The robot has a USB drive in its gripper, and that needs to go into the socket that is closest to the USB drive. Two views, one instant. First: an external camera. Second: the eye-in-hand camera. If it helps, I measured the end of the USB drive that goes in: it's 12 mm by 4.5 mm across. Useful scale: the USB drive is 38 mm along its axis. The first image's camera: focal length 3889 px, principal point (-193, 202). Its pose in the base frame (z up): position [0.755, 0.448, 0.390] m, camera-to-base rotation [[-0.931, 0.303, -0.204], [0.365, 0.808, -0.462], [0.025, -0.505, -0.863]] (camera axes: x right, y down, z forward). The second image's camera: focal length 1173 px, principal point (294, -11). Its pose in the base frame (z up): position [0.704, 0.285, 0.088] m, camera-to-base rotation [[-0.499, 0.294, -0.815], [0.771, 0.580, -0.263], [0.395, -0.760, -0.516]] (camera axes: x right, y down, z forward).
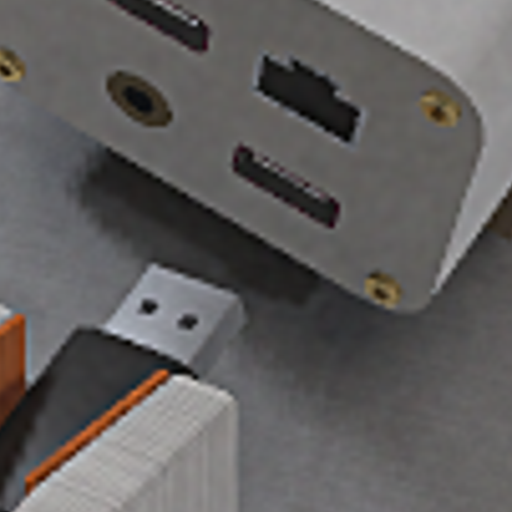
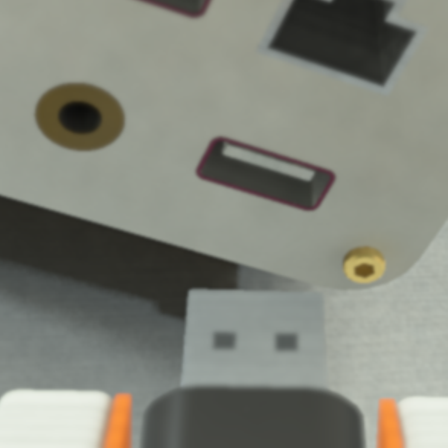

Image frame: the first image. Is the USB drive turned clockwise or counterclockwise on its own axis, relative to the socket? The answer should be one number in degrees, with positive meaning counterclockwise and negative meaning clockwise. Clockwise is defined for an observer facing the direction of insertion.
21
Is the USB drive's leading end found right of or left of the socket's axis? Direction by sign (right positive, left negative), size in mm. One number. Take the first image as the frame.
-0.7
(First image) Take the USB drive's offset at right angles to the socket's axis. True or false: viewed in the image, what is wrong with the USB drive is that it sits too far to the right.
False
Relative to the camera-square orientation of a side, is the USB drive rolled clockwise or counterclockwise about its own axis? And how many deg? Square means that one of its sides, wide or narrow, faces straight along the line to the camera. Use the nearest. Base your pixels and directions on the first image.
Counterclockwise, 32°
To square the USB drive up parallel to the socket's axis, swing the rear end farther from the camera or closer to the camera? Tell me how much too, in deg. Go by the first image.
0°
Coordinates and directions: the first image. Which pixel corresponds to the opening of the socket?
(285, 186)
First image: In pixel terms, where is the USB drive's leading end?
(199, 291)
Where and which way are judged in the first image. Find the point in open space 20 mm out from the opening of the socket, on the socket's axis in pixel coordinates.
(192, 311)
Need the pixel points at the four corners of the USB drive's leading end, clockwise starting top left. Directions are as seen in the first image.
(151, 261), (240, 294), (248, 320), (159, 287)
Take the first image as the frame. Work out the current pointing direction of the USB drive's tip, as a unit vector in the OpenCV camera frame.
[0.57, -0.70, 0.43]
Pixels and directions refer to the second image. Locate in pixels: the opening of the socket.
(265, 174)
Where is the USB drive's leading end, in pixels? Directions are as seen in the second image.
(255, 306)
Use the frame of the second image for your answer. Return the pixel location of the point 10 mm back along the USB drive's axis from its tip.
(254, 401)
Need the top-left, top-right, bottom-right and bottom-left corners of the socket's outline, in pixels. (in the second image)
(217, 138), (333, 174), (312, 208), (198, 174)
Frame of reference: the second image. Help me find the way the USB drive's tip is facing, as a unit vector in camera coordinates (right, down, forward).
[-0.01, -0.57, 0.82]
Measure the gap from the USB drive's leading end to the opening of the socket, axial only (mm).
17.2 mm
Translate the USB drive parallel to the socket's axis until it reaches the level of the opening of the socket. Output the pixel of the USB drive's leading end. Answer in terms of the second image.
(258, 173)
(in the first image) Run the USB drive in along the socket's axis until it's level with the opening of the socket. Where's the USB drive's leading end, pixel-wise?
(279, 183)
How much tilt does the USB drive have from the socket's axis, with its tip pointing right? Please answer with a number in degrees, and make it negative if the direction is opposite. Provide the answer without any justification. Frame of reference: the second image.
0
